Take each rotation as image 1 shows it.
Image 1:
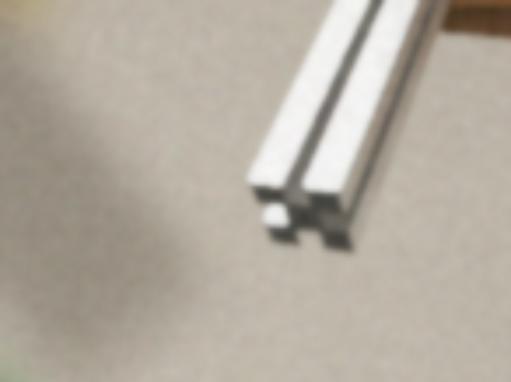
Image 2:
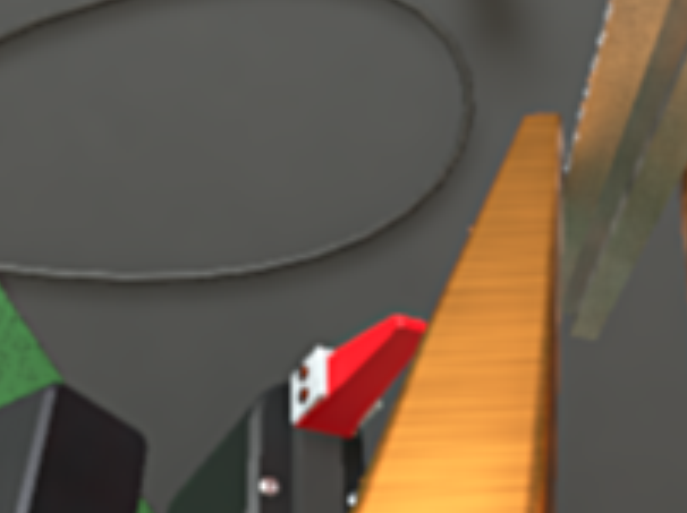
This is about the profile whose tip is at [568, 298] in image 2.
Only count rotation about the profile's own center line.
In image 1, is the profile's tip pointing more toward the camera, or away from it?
toward

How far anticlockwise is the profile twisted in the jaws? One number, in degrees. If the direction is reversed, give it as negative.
14
